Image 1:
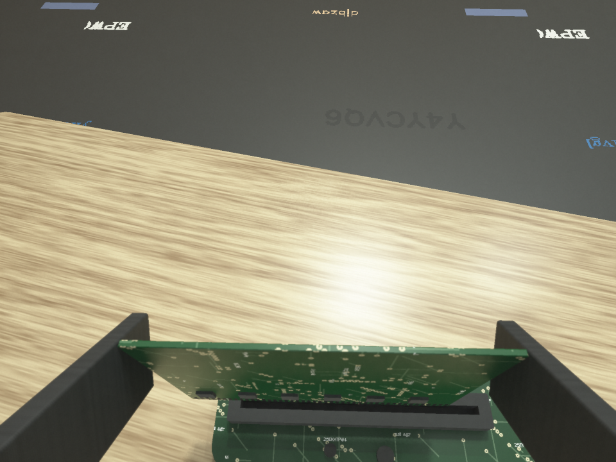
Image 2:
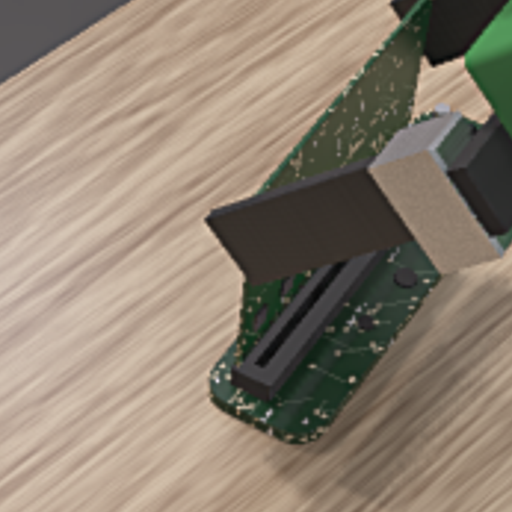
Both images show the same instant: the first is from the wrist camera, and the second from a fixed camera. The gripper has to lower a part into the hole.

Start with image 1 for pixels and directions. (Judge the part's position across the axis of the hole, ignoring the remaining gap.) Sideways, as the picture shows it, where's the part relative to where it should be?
Too far left
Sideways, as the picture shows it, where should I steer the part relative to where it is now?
Further right
